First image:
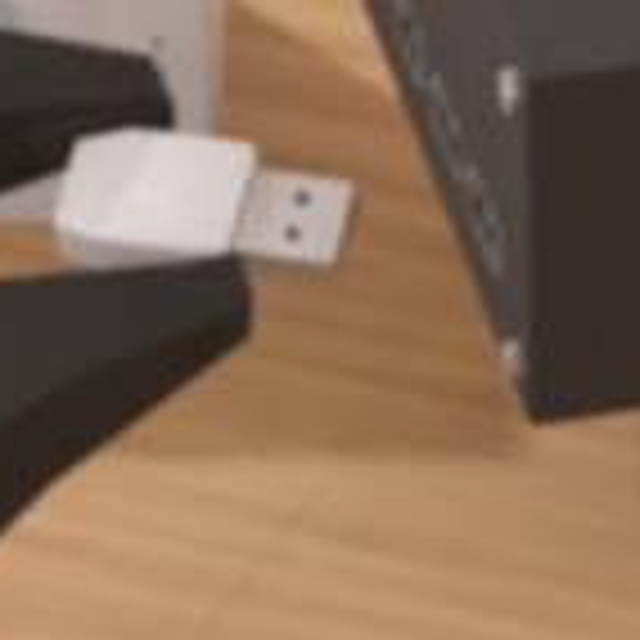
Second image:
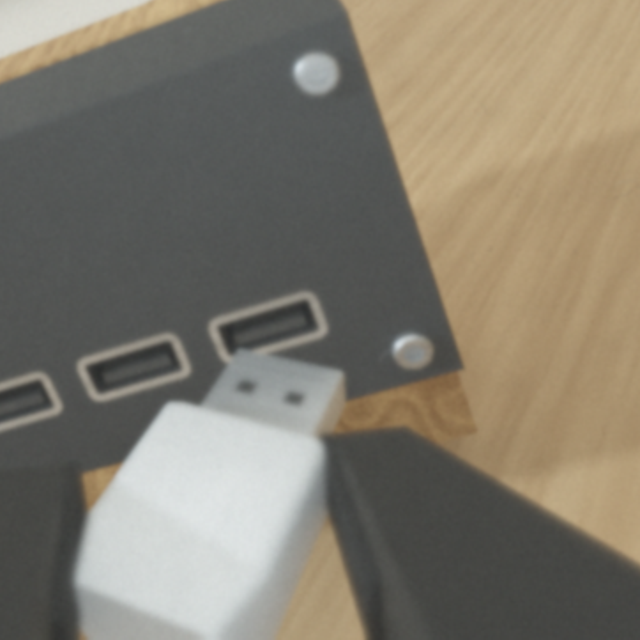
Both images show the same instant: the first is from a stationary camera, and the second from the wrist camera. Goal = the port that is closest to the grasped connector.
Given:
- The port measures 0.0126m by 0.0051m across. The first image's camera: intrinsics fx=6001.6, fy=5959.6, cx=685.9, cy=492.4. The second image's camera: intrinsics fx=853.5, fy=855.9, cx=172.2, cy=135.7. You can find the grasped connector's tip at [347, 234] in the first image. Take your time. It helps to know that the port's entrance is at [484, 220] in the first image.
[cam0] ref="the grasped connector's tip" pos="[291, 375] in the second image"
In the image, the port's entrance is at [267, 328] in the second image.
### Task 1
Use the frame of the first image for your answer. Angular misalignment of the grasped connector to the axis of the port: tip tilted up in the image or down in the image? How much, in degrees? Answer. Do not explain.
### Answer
16 degrees down
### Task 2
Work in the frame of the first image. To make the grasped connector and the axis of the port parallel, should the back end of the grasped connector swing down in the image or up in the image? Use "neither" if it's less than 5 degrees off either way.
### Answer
Down
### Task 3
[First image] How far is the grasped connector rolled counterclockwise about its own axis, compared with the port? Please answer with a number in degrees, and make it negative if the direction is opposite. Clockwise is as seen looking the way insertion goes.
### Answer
-16
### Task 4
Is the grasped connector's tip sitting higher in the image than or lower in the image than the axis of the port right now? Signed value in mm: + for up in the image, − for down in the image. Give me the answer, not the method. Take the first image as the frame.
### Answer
0.7
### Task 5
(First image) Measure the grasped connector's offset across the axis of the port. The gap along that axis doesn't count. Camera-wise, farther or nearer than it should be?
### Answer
Nearer
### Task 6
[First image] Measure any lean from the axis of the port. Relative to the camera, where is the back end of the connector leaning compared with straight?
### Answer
Away from the camera
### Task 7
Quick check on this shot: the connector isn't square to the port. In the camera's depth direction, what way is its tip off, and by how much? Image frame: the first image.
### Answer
Toward the camera, 19°
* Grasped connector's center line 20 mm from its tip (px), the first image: [177, 211]
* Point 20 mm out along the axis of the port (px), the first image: [316, 245]
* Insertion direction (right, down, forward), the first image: [0.97, -0.16, 0.21]
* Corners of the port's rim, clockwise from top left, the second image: [214, 325], [308, 297], [320, 330], [228, 357]
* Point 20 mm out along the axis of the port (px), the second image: [273, 427]
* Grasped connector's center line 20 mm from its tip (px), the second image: [212, 514]
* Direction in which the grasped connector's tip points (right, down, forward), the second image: [0.46, -0.40, 0.79]
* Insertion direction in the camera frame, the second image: [0.08, -0.32, 0.94]
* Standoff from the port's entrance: 17.0 mm
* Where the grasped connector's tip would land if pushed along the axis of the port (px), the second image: [283, 297]
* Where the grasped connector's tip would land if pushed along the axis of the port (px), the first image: [490, 212]
